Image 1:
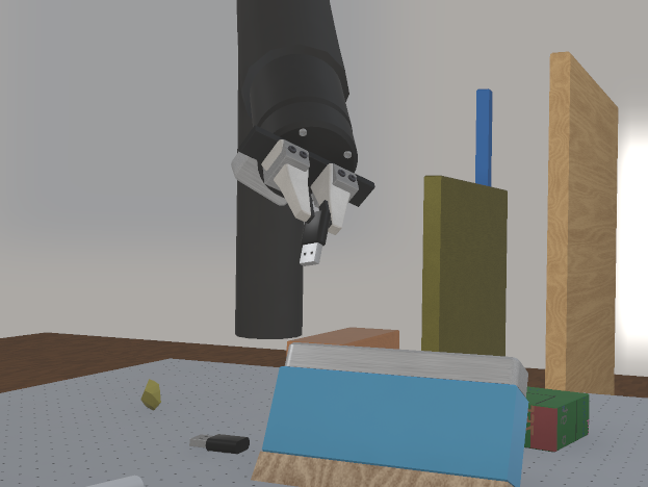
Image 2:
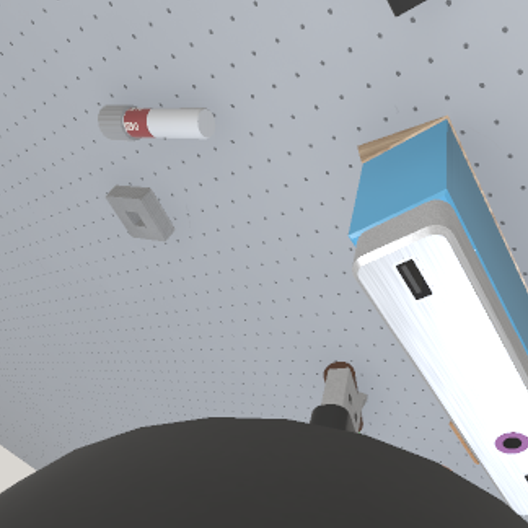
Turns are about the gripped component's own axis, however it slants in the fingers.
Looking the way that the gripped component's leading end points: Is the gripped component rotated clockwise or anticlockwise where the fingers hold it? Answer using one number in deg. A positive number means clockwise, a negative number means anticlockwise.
-16
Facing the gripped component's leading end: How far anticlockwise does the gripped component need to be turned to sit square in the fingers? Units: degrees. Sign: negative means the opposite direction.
16
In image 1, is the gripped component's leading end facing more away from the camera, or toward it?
toward
